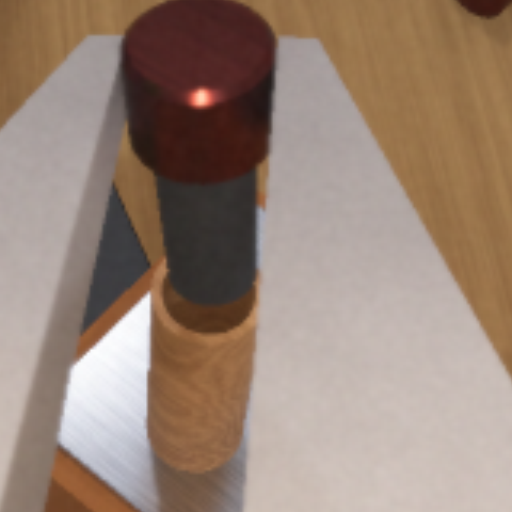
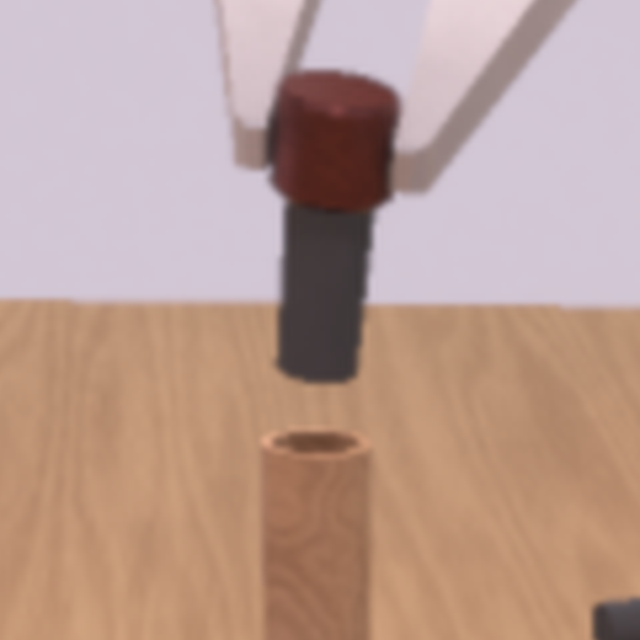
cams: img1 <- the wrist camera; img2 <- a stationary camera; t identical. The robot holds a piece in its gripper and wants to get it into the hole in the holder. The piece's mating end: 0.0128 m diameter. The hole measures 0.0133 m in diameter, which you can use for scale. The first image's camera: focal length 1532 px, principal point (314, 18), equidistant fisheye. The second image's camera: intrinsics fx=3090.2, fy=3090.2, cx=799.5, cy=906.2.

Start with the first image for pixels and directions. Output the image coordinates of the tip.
(212, 269)
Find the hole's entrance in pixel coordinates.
(208, 292)
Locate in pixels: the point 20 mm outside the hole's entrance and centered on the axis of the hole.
(216, 218)
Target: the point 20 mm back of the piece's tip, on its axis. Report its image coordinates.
(206, 170)
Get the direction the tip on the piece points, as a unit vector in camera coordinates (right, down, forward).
[-0.01, 0.73, 0.68]
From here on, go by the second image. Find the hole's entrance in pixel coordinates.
(316, 442)
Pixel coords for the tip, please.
(317, 368)
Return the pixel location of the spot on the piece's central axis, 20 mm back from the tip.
(327, 237)
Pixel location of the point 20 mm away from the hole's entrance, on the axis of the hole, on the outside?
(315, 306)
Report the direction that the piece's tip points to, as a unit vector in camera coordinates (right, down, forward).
[-0.16, 0.85, 0.51]
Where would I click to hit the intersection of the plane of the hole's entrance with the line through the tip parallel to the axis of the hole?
(317, 438)
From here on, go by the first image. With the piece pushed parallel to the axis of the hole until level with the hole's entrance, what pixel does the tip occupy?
(208, 306)
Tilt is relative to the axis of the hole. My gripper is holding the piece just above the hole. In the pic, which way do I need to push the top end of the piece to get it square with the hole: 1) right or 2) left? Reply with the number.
1
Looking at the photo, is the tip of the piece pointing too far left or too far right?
It's pointing too far right.
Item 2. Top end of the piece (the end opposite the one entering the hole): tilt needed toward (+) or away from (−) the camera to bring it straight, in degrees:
8°
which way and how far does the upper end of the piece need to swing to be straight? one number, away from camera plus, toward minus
-8°
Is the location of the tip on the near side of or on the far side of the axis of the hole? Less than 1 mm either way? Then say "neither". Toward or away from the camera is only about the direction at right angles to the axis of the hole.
near side
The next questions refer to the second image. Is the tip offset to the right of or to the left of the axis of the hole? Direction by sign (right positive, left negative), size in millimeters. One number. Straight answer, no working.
+0.2
